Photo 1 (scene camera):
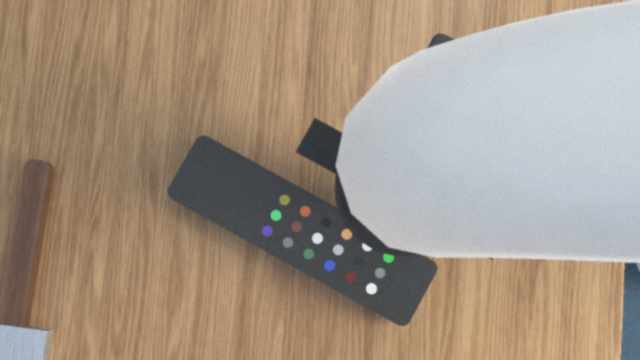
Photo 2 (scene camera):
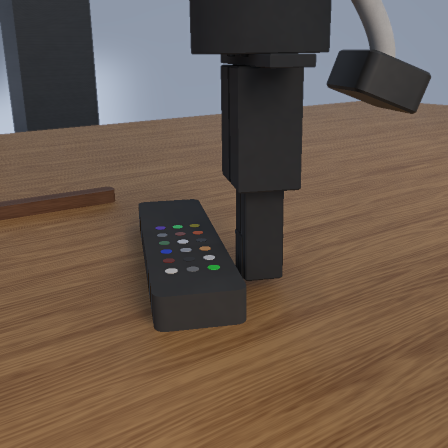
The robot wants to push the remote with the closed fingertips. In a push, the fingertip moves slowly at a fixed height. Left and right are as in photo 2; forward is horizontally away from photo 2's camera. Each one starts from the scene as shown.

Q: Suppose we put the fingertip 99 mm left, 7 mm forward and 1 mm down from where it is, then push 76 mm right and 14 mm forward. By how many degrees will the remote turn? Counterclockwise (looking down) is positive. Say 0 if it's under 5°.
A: 33

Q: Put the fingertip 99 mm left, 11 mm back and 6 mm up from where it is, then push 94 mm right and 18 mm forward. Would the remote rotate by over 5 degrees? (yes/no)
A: yes

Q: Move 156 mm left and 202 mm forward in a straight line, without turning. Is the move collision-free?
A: No.

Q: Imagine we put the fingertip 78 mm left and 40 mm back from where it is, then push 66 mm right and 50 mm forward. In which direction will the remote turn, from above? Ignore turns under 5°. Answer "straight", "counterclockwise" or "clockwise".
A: counterclockwise

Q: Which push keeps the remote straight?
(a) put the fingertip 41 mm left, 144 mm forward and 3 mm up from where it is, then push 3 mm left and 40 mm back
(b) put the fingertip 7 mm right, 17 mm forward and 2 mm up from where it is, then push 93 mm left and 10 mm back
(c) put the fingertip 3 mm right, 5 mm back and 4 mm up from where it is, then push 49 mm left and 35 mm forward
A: (a)
